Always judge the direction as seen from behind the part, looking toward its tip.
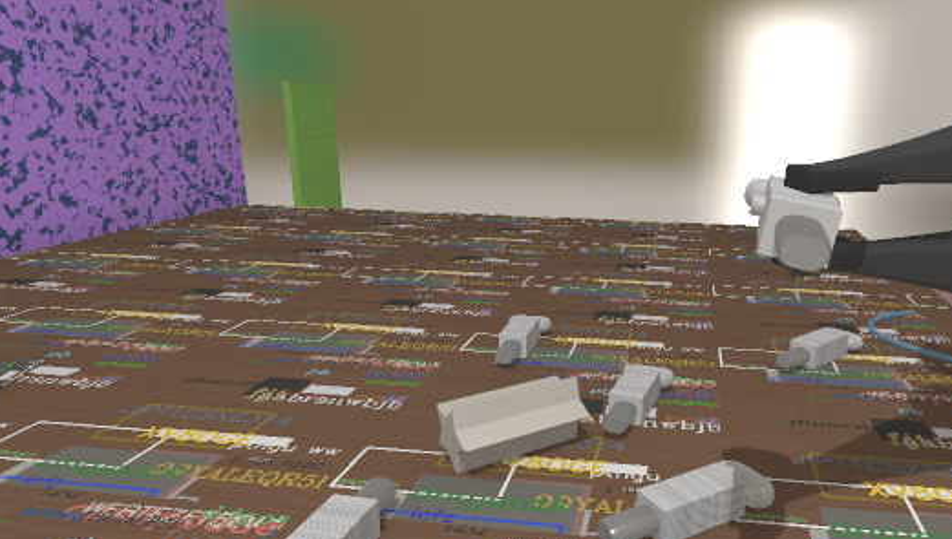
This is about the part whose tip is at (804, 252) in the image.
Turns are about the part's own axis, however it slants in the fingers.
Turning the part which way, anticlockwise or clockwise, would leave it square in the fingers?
Clockwise
